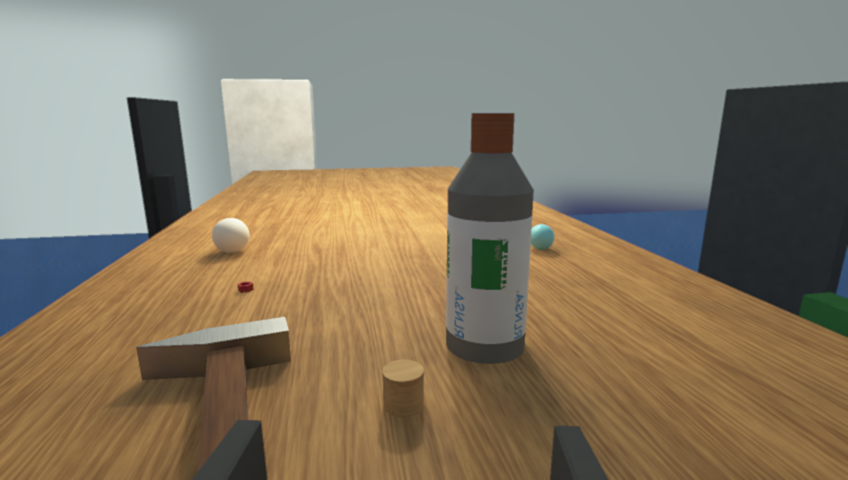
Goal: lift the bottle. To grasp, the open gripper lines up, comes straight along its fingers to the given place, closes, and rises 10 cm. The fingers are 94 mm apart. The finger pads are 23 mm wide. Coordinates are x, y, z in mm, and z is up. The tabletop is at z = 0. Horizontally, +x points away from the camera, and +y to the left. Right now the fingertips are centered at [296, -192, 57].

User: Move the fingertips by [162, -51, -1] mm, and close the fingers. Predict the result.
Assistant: It slips out as the fingers close.

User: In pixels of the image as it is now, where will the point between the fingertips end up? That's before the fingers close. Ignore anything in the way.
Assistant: [492, 283]
